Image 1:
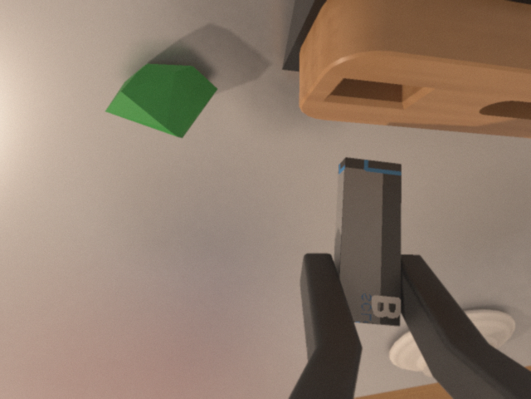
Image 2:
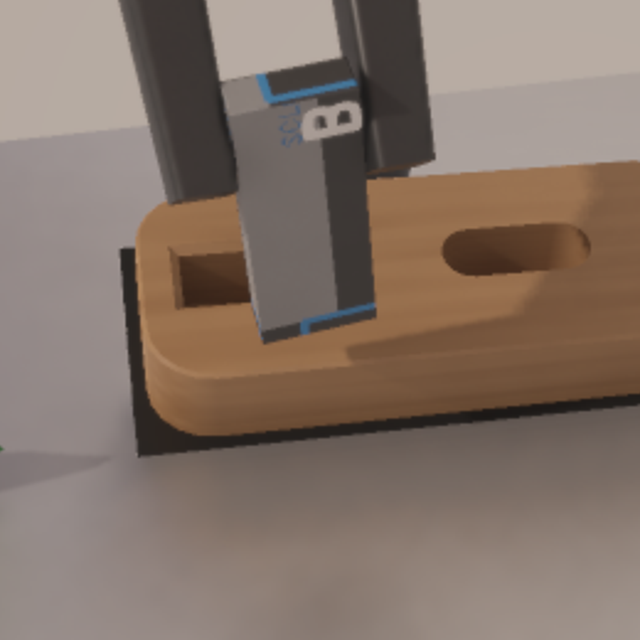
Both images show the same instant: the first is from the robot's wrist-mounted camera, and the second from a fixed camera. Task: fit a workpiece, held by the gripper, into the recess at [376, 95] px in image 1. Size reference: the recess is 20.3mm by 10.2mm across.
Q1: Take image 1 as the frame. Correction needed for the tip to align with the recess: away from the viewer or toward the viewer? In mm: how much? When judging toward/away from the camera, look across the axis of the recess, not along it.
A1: Toward, 20 mm
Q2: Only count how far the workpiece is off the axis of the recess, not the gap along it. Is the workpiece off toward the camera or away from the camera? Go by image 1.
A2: away from the camera
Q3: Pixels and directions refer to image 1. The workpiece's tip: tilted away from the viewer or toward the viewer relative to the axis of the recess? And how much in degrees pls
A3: Away, 6°
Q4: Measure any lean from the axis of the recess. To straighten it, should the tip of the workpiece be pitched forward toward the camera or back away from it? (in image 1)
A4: The tip should be pitched forward toward the camera.
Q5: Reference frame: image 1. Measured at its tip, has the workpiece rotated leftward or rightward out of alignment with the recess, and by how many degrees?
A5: Rightward, 3°
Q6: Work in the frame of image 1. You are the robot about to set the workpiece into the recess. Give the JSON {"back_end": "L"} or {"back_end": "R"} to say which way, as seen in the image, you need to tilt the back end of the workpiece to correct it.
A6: {"back_end": "R"}
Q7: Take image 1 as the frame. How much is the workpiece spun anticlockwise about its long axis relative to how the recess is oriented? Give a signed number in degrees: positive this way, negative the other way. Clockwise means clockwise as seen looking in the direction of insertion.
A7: 6
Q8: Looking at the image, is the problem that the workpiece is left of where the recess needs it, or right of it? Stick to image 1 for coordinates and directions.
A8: It's left of it.
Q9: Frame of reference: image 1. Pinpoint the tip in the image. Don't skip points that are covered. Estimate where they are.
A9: (369, 163)
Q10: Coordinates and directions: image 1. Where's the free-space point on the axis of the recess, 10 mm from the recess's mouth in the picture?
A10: (377, 134)
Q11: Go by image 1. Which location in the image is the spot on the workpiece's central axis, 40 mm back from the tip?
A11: (365, 303)
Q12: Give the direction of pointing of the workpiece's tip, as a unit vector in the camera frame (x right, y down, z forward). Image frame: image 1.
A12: [0.10, -0.97, 0.23]
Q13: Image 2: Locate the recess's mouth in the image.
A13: (247, 271)
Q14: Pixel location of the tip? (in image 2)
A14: (314, 315)
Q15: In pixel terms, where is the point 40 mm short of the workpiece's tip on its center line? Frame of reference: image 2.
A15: (291, 111)
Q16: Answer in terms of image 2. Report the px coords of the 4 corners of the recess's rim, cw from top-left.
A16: (177, 251), (309, 240), (317, 291), (183, 302)
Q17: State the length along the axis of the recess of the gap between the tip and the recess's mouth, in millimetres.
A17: 12 mm
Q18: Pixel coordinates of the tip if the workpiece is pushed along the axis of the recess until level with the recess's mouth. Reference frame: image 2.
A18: (312, 365)
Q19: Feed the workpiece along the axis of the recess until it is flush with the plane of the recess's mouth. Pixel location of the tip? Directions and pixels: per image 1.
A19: (368, 124)
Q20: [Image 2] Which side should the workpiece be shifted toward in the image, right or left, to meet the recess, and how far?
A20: Left, 10 mm
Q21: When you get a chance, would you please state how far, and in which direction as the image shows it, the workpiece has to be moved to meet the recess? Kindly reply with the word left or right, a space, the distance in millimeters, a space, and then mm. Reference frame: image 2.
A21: left 10 mm
